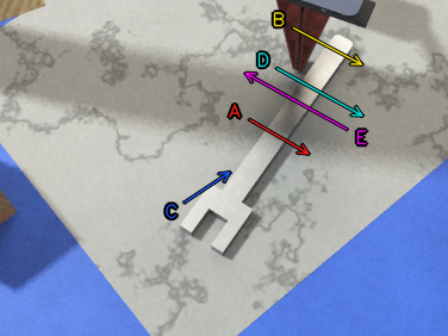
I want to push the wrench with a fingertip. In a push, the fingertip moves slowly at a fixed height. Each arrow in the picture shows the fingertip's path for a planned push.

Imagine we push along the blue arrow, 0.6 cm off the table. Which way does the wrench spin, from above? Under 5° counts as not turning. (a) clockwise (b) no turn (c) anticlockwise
b
